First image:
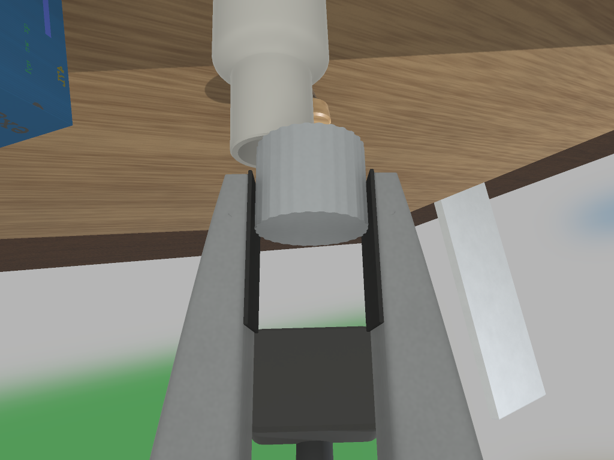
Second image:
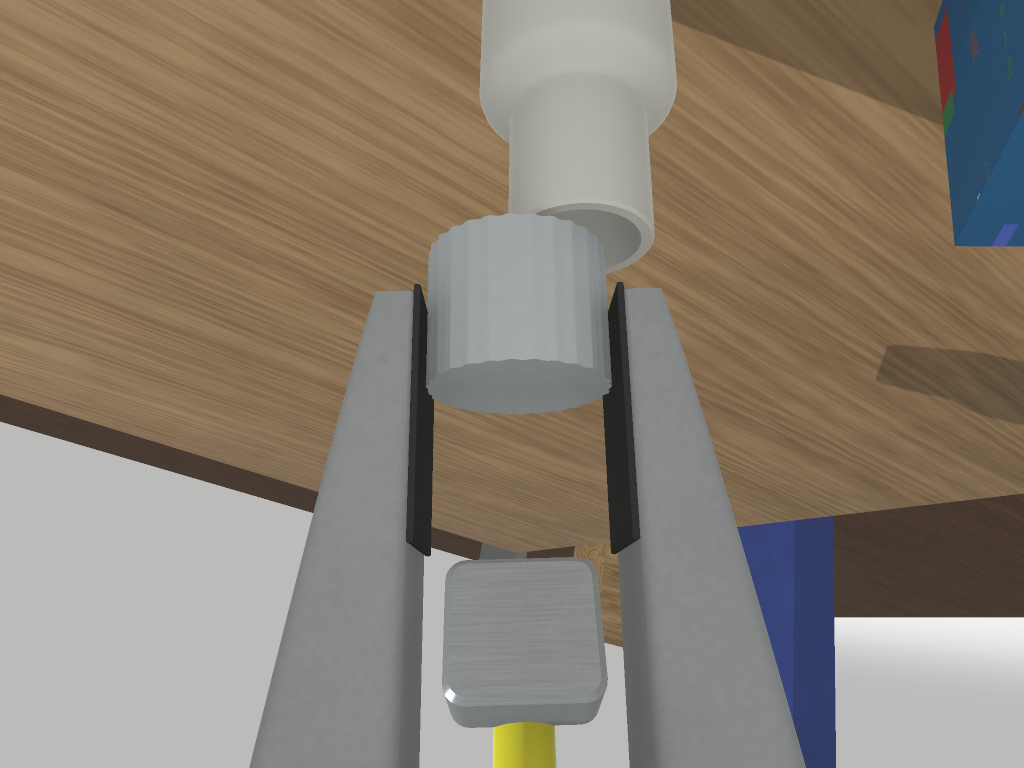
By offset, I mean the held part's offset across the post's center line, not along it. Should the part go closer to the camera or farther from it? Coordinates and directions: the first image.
Farther
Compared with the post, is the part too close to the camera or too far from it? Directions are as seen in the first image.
Too close
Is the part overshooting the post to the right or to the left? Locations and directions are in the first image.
right
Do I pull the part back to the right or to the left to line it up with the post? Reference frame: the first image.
left
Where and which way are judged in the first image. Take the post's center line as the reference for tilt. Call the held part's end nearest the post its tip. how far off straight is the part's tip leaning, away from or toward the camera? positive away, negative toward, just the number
+2.8°
